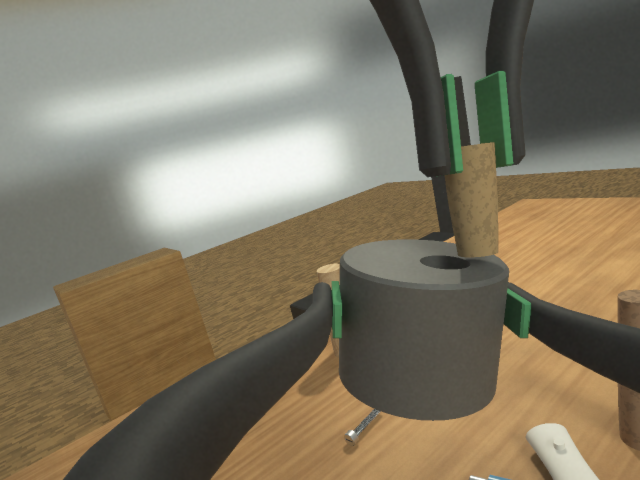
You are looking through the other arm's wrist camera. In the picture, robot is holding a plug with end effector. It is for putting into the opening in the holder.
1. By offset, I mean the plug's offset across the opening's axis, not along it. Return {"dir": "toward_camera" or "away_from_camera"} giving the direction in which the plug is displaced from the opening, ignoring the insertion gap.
{"dir": "away_from_camera"}
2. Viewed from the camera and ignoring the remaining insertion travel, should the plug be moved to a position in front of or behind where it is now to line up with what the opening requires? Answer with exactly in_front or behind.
in_front
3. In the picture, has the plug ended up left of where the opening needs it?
No
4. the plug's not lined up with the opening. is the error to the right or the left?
to the right
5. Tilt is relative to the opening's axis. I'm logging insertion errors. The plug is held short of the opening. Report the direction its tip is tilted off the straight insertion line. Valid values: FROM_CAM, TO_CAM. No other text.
TO_CAM
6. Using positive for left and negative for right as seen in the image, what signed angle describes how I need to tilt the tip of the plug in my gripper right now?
10°
